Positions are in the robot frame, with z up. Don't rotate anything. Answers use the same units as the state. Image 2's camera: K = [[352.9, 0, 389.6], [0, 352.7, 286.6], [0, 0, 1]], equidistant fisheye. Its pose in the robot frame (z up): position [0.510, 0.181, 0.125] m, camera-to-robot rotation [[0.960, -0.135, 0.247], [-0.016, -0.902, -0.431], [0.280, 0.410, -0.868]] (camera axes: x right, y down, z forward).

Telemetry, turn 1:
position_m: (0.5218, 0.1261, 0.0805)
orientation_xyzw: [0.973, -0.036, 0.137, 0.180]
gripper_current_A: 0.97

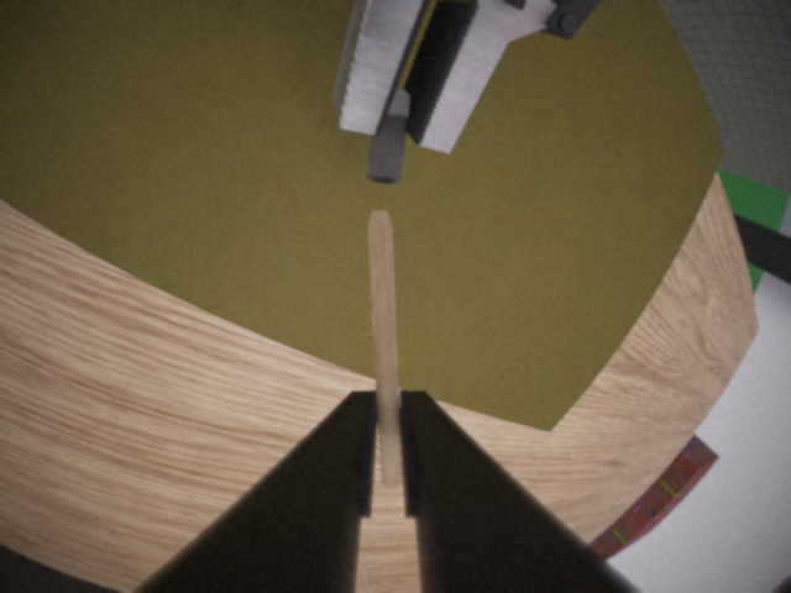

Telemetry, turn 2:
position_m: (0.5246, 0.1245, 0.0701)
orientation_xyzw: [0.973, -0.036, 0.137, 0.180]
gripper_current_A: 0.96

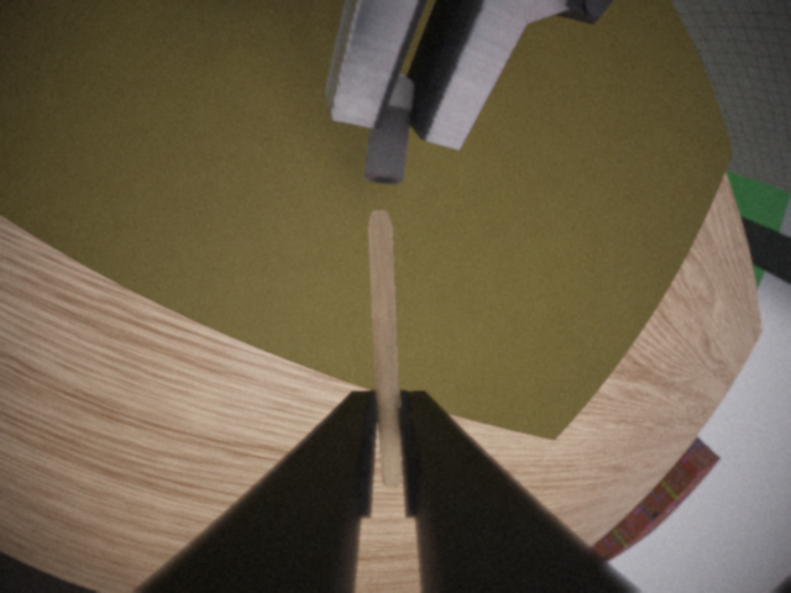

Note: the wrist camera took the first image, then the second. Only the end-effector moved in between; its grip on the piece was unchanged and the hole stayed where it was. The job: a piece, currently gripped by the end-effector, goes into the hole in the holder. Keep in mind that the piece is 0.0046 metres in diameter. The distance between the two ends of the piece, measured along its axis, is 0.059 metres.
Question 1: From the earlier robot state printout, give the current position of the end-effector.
(0.5246, 0.1245, 0.0701)
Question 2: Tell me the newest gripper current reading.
0.96 A
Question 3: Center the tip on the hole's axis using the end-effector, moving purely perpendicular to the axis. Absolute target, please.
(0.5253, 0.1234, 0.0674)
